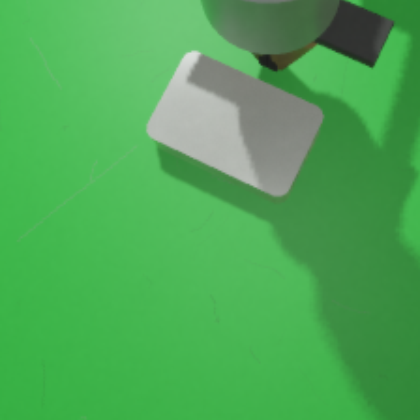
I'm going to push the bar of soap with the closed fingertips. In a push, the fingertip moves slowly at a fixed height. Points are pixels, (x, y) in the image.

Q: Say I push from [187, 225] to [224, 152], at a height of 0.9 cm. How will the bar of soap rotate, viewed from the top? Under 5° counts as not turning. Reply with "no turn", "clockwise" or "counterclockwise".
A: no turn
